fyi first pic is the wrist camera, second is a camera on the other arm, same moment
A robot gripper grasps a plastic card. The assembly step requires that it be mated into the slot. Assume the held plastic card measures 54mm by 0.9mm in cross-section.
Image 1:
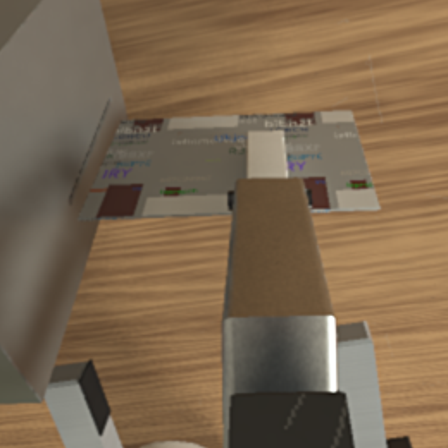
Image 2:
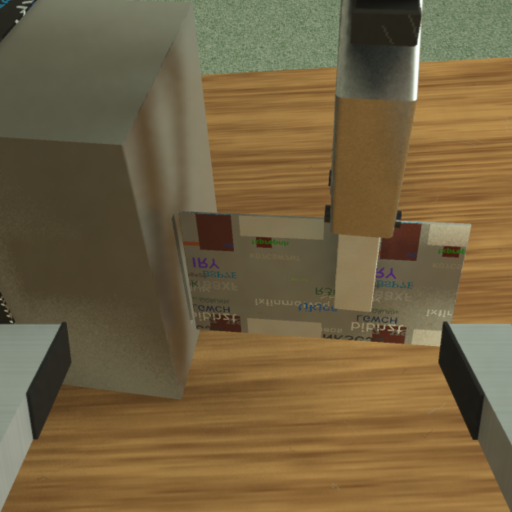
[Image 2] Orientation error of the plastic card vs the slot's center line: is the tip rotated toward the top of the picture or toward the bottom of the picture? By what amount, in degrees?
Down, 2 degrees

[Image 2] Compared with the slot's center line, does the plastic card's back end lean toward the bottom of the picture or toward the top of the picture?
Up

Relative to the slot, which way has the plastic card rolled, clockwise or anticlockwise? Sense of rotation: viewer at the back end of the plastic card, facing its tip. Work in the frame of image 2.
Clockwise

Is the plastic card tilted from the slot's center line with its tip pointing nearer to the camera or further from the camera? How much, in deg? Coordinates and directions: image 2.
Nearer, 1 degree

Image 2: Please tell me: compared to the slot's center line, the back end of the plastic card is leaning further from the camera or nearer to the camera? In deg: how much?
Further, 1 degree

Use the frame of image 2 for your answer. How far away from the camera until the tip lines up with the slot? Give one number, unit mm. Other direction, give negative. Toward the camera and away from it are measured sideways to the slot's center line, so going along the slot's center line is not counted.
6.7

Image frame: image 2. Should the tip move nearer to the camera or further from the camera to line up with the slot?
Further

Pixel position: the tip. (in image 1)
(102, 163)

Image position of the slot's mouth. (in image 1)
(93, 144)

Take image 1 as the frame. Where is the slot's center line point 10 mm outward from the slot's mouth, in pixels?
(123, 143)

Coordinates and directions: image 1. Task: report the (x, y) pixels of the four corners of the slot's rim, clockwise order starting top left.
(109, 99), (110, 102), (71, 201), (70, 198)

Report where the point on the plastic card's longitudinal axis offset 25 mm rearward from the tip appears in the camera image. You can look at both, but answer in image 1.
(177, 160)

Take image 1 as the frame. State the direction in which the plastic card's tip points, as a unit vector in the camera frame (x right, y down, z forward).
[-1.00, 0.04, 0.03]

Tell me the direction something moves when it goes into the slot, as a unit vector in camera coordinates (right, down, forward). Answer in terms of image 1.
[-1.00, 0.02, 0.00]

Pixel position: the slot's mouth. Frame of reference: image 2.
(183, 273)

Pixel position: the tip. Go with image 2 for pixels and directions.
(188, 274)

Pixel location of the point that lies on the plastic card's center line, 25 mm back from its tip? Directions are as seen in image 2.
(263, 279)

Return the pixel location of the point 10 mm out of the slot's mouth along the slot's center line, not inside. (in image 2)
(211, 276)

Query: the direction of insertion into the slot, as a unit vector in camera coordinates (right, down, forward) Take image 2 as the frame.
[-0.98, -0.07, 0.16]

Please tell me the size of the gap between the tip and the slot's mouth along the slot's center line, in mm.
3.4 mm

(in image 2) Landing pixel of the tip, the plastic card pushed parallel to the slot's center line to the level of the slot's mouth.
(178, 273)

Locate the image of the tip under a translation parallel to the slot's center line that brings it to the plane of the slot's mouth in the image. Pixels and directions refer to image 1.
(92, 163)

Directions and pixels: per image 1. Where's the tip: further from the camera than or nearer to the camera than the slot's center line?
Nearer
